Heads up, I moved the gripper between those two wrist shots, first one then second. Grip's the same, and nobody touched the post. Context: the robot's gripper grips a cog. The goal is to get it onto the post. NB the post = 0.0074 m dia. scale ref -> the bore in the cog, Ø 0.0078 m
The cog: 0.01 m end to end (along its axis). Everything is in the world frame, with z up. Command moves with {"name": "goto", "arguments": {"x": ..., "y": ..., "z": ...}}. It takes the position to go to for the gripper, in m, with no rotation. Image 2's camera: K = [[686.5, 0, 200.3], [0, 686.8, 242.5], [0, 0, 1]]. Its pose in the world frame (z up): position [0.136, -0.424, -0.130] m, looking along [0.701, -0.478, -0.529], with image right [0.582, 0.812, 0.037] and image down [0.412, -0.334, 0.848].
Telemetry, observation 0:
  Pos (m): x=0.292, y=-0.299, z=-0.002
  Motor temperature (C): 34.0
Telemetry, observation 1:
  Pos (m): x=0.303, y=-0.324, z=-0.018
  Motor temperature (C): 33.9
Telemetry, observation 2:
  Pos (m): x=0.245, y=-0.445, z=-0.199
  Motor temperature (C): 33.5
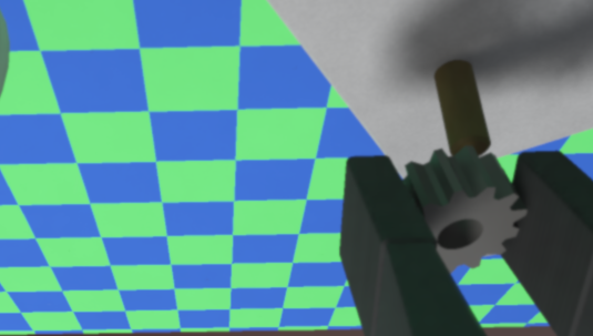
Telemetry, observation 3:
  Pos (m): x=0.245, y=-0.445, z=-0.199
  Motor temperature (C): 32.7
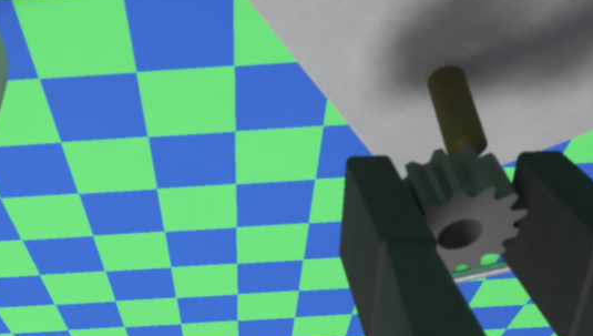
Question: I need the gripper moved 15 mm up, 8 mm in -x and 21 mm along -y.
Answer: {"name": "goto", "arguments": {"x": 0.237, "y": -0.466, "z": -0.184}}
